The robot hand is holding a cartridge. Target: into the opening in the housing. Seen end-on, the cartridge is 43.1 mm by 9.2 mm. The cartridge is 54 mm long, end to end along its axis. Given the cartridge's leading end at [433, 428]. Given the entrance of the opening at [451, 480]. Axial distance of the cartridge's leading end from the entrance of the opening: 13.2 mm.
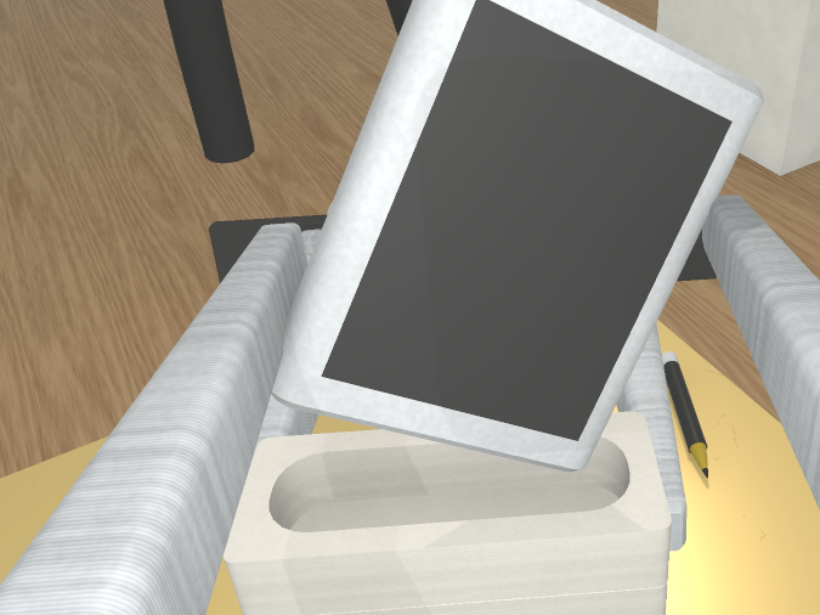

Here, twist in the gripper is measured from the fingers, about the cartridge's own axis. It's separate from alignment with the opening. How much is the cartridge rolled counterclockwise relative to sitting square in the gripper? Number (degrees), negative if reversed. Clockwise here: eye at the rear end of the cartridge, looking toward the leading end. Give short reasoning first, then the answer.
Across its leading end, its midline runs from [271, 389] to [570, 461]
Square in the fingers, that would run from [276, 367] to [582, 486]
So it's rolled about 19° counterclockwise
So: 19
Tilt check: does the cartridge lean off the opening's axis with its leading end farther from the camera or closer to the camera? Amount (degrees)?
closer, 15 degrees
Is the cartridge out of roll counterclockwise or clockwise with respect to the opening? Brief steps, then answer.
Across its leading end, its midline runs from [271, 389] to [570, 461]
Matched to the opening, that would run from [274, 371] to [581, 480]
So it's rolled about 14° counterclockwise
So: counterclockwise
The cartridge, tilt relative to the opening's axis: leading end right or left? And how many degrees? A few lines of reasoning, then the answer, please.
Leading end at [433, 428]
50 mm back along its center line: [603, 47]
If it were straight, that would be at [379, 22]
The difference has a component of 234.4 px right
At about 9.61 px/mm, that's 234.4 / 9.61 = 24.4 mm
Its rear end leans asin(24.4 / 50) = 29° that way, so its leading end points left
So: left, 29 degrees
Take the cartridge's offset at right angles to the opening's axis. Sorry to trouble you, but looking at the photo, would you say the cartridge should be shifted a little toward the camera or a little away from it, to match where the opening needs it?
away
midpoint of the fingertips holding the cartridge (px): [505, 233]
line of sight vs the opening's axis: 46 degrees
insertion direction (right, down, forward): [0.04, 0.85, 0.52]
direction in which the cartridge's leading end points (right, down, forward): [-0.41, 0.90, 0.18]
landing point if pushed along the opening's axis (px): [444, 504]
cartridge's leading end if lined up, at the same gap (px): [441, 405]
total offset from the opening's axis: 4.4 mm
